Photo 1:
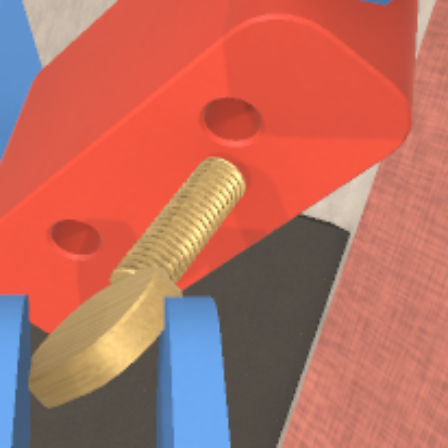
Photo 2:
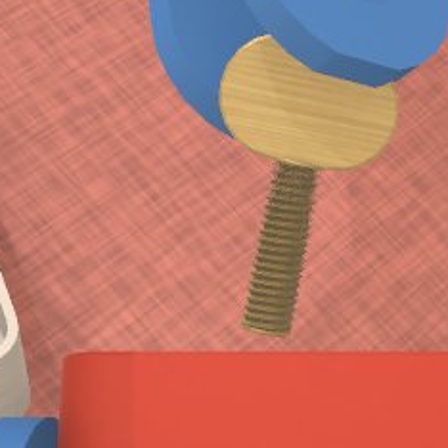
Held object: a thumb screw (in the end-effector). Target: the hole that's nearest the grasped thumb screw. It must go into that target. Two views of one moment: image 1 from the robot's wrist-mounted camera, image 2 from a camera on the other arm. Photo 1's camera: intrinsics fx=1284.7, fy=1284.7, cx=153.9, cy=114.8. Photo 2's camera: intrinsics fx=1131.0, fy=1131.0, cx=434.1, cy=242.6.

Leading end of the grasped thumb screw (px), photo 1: (222, 177)
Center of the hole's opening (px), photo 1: (231, 122)
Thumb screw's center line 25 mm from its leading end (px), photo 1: (78, 363)
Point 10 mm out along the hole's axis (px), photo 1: (215, 199)
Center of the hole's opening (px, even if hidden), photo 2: (223, 358)
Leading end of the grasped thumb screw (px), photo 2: (265, 330)
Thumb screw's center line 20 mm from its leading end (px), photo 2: (306, 121)
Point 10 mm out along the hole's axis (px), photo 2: (226, 250)
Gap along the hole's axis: 0.28 cm
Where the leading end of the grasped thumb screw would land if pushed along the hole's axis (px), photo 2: (264, 360)
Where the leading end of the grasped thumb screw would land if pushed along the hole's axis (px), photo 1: (227, 156)
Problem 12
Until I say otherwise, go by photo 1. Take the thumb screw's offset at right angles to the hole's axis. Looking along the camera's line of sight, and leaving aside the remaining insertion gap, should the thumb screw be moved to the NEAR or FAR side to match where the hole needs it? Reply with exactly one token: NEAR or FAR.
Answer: NEAR
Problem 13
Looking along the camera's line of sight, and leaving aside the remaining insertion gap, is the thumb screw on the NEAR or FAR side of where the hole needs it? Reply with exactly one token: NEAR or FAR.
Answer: FAR
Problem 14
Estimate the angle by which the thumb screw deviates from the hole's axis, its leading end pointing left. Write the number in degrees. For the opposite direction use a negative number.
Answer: -19
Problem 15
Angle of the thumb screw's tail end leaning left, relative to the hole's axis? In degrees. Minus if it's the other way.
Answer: +19
